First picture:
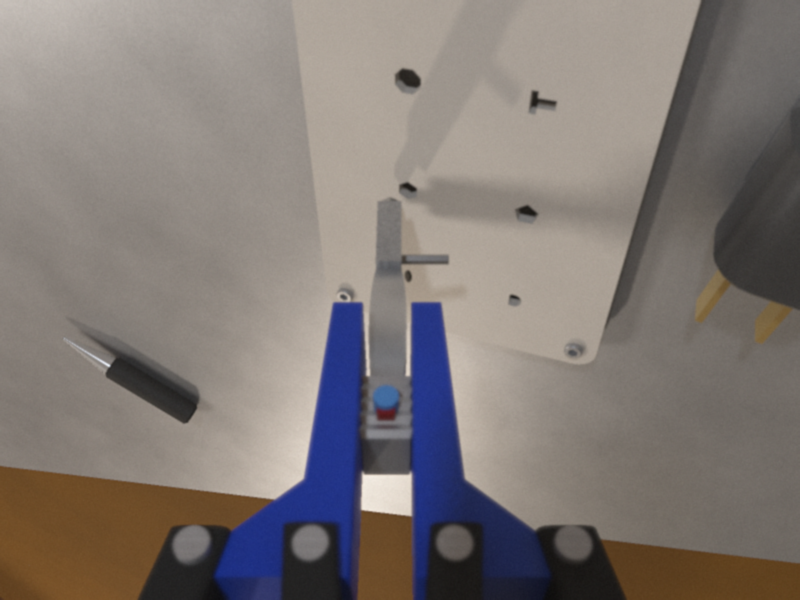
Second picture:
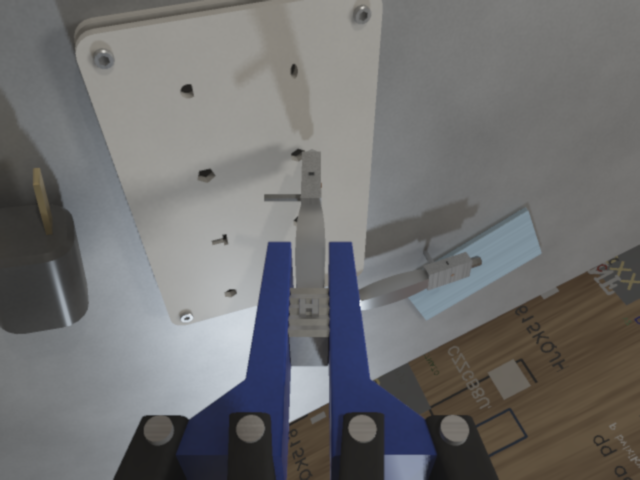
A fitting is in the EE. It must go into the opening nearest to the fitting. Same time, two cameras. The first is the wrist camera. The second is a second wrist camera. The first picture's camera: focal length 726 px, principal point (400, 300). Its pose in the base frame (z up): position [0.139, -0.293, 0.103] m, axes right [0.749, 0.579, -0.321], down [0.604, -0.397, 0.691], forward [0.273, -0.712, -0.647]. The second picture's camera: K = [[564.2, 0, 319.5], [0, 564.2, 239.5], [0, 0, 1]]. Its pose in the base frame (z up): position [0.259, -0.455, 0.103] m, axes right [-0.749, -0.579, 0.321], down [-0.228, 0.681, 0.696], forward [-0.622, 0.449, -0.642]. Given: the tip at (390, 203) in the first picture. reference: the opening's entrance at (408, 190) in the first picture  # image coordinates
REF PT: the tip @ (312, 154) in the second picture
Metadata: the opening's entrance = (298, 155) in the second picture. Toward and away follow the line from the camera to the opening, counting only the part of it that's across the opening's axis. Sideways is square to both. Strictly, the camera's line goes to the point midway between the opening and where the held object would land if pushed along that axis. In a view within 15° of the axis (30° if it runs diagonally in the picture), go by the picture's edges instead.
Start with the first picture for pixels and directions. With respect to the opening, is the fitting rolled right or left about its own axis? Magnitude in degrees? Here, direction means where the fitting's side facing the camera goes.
right, 1°
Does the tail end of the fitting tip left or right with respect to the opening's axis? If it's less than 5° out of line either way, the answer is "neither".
right
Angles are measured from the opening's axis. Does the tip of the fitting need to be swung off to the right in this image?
Yes.
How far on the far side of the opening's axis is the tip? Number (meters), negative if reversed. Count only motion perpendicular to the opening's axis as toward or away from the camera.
+0.0030
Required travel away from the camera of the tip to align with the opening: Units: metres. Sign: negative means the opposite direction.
-0.0030
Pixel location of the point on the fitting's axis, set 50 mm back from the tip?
(387, 387)
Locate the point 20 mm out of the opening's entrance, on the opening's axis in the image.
(377, 249)
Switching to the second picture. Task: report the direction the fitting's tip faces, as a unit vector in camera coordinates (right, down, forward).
[0.00, -0.73, 0.68]
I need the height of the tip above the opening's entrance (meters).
0.0031 m
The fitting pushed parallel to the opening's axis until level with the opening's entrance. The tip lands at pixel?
(308, 147)
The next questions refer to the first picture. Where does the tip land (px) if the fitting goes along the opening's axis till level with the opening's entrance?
(394, 194)
